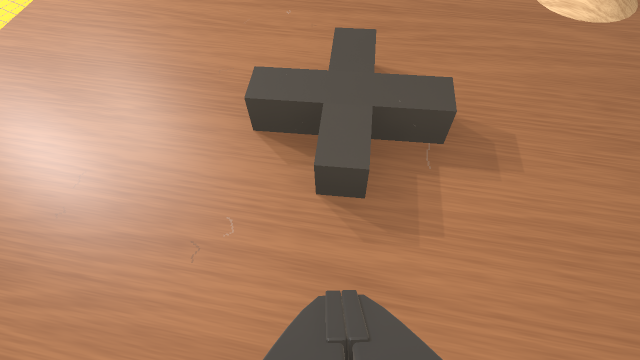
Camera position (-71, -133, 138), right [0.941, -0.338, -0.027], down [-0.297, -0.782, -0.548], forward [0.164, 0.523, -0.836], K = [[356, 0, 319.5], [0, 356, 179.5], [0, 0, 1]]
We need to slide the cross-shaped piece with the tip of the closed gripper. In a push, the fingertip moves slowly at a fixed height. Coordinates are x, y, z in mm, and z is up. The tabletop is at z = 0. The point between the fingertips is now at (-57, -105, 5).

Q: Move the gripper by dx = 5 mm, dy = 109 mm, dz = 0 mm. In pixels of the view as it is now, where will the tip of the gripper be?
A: (273, 101)

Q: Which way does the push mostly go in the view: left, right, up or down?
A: up

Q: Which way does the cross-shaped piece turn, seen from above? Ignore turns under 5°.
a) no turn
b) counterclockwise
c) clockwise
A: c
